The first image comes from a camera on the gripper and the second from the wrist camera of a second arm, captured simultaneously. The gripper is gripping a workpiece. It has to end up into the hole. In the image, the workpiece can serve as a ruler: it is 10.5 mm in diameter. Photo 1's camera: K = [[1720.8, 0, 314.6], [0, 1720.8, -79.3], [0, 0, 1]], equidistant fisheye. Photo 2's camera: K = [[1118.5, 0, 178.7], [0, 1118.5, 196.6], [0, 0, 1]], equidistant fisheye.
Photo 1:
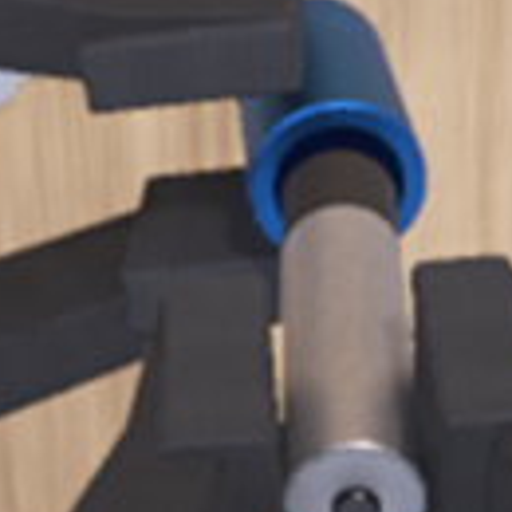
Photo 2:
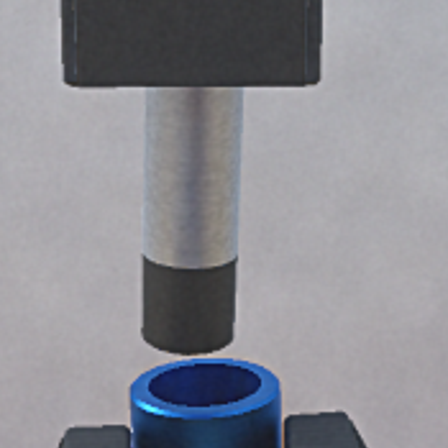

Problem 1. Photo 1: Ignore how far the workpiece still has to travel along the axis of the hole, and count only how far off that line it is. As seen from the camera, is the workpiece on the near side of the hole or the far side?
near
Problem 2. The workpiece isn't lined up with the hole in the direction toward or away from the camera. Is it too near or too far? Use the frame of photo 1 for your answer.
Too near
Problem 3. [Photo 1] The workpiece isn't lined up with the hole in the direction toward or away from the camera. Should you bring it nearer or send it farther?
Farther
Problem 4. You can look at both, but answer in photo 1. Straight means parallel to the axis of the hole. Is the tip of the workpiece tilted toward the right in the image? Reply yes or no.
yes
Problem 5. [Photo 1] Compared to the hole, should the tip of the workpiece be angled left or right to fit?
Left.
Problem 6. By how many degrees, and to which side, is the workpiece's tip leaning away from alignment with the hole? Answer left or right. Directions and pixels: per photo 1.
5 degrees, right
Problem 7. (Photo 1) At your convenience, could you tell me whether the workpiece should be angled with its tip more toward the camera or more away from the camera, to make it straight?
Away
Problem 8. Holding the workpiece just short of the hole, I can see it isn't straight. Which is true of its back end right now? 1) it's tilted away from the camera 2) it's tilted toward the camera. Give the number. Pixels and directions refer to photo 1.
1
